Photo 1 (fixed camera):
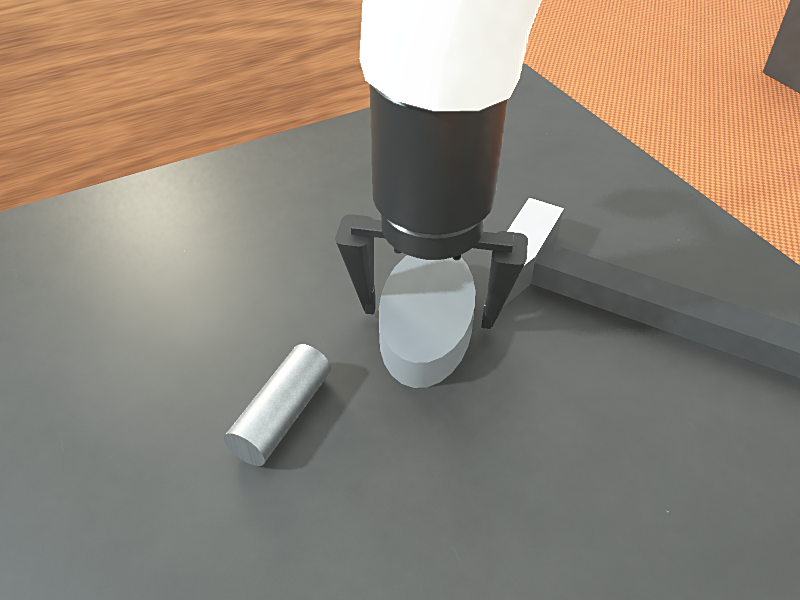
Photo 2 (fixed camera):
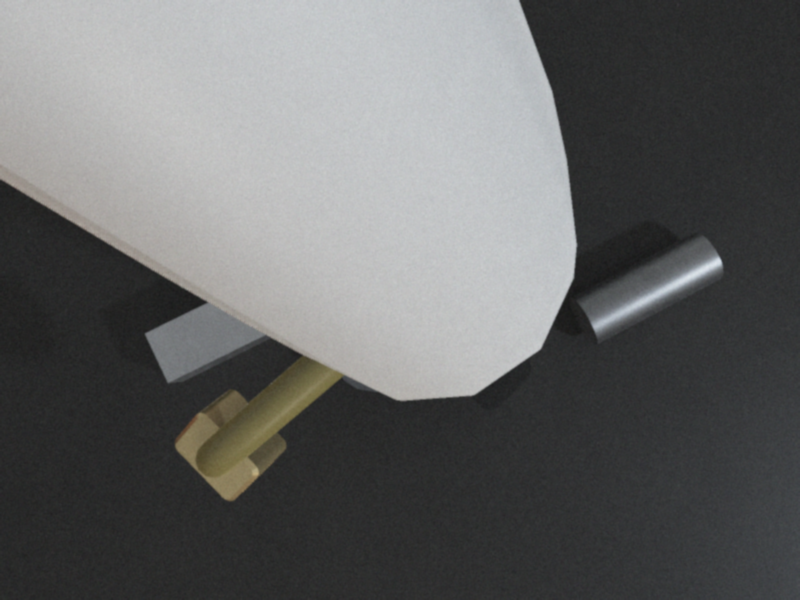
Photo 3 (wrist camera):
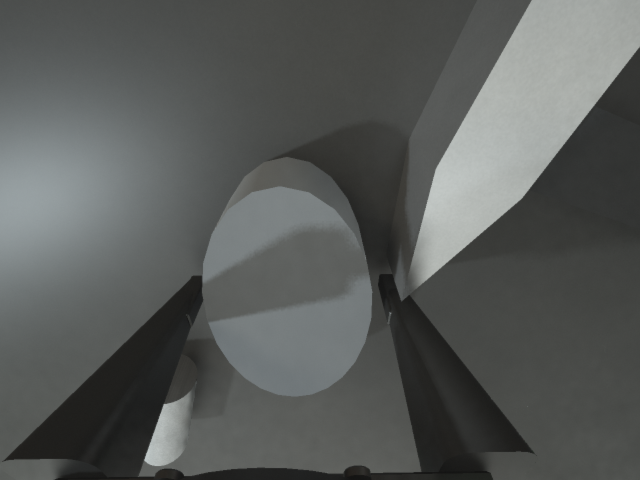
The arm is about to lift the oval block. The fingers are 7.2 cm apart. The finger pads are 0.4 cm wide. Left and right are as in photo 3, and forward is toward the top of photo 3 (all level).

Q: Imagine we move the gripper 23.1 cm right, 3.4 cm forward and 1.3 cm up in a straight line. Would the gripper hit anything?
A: Yes.
